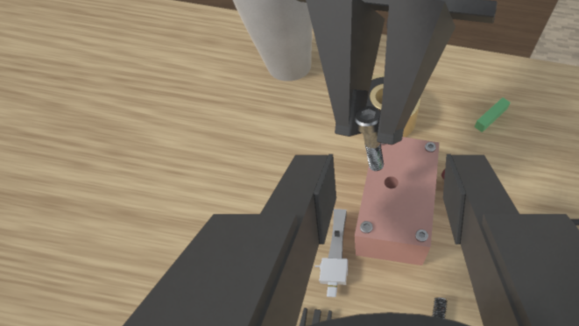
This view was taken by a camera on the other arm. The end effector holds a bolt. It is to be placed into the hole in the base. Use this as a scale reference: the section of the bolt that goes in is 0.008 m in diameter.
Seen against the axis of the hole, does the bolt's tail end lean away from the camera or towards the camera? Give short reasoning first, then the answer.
Leading end at (376, 165)
30 mm back along its center line: (369, 125)
If it were straight, that would be at (378, 129)
The difference has a component of 3.7 px away from the camera
At about 1.74 px/mm, that's 3.7 / 1.74 = 2.1 mm
Its tail end leans asin(2.1 / 30) = 4° that way, so its leading end points towards the camera
Final answer: away
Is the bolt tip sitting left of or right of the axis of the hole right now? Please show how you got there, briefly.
Leading end at (376, 165), hole at (391, 182)
Gap along the axis ≈ 23.1 mm
Pushed straight in, it lands at (375, 187)
Its miss has a component of 15.2 px left
Scale that way ≈ 1.72 px/mm
Offset = 15.2 / 1.72 = 8.8 mm
Final answer: left
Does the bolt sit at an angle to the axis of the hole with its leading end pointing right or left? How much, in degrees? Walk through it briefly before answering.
Leading end at (376, 165)
30 mm back along its center line: (369, 125)
If it were straight, that would be at (378, 129)
The difference has a component of 9.3 px left
At about 2.21 px/mm, that's 9.3 / 2.21 = 4.2 mm
Its tail end leans asin(4.2 / 30) = 8° that way, so its leading end points right
Final answer: right, 8 degrees
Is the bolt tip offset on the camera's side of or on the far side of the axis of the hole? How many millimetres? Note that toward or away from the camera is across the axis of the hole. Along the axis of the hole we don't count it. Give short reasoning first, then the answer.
Leading end at (376, 165), hole at (391, 182)
Gap along the axis ≈ 23.1 mm
Pushed straight in, it lands at (375, 187)
Its miss has a component of 6.2 px towards the camera
Scale that way ≈ 1.49 px/mm
Offset = 6.2 / 1.49 = 4.2 mm
Final answer: camera's side, 4.2 mm
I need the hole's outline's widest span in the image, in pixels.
14 px
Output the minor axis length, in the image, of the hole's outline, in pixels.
12 px
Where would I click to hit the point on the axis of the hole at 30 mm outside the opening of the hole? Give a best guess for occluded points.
(394, 153)
